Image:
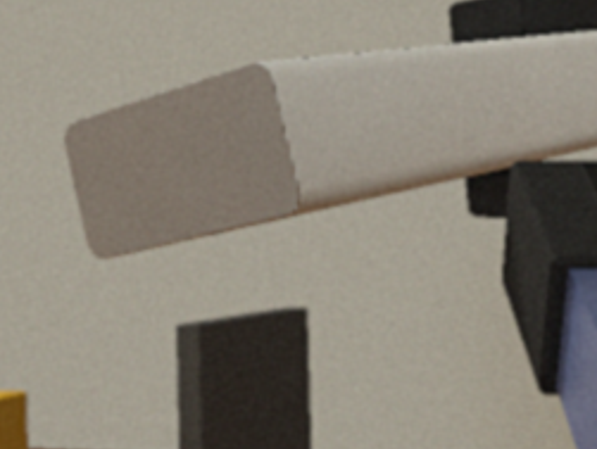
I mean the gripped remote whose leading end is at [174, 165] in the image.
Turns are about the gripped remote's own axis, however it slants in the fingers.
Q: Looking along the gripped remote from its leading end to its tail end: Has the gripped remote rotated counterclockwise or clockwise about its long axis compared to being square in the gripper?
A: Counterclockwise
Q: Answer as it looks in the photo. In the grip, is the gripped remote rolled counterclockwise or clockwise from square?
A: Counterclockwise
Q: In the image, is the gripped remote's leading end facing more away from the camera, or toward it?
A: Toward
